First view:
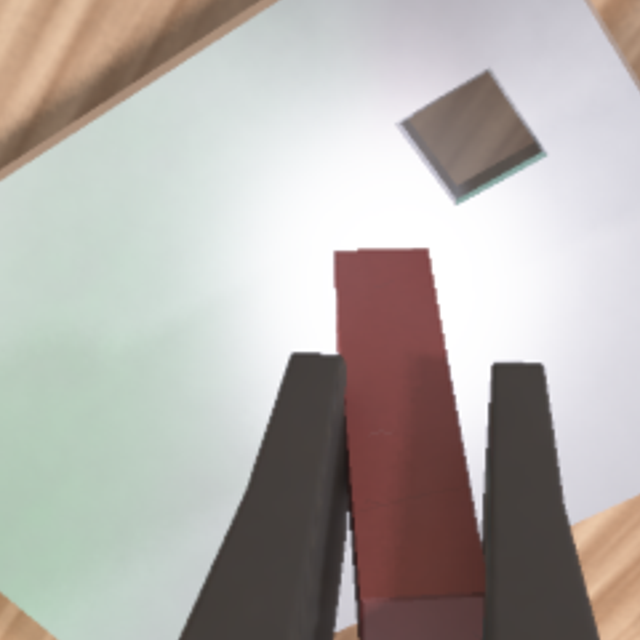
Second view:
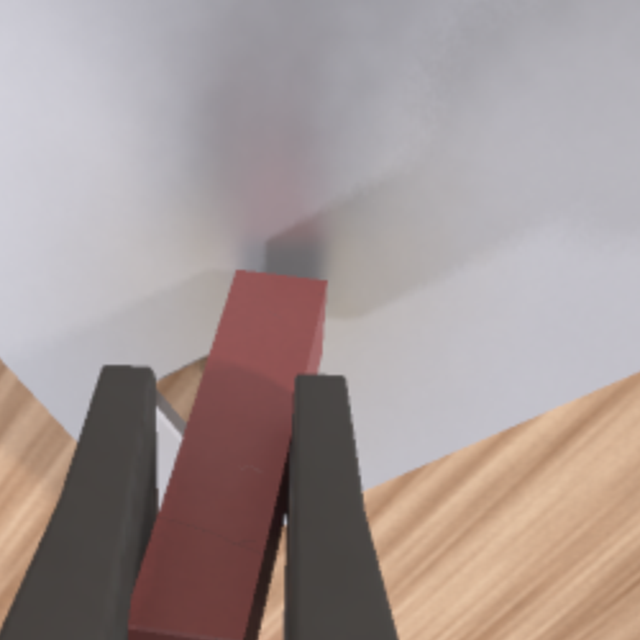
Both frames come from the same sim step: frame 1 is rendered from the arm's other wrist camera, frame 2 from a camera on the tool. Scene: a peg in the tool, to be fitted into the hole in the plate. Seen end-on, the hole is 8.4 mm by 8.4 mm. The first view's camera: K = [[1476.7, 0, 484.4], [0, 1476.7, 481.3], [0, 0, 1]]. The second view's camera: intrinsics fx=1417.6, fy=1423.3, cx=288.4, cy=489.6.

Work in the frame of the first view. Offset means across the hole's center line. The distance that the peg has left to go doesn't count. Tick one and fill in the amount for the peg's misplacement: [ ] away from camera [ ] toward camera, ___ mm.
Away from camera, 13.2 mm

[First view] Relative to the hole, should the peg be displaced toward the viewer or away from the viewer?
Toward the viewer

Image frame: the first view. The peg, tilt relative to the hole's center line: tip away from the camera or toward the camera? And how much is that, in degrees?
1.6 deg away

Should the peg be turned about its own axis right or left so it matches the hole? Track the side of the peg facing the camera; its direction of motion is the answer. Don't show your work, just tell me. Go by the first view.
Left

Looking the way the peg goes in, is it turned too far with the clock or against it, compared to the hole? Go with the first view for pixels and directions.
With it

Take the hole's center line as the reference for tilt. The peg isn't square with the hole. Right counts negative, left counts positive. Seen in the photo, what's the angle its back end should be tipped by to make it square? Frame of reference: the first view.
6.4°
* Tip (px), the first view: x=381, y=287
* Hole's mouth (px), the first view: x=471, y=139
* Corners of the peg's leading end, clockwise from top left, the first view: x=332, y=247, x=429, y=245, x=427, y=325, x=334, y=328
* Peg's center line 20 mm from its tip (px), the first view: x=398, y=429
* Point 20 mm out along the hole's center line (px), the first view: x=471, y=275
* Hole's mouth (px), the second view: x=201, y=403
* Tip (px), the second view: x=280, y=311
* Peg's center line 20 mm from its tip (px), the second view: x=240, y=457
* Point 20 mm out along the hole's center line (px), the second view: x=181, y=546
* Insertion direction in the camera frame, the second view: [0.04, -0.67, 0.75]
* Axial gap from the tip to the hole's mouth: 2.5 mm
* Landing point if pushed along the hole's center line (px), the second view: x=281, y=295
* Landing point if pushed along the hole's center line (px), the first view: x=382, y=271
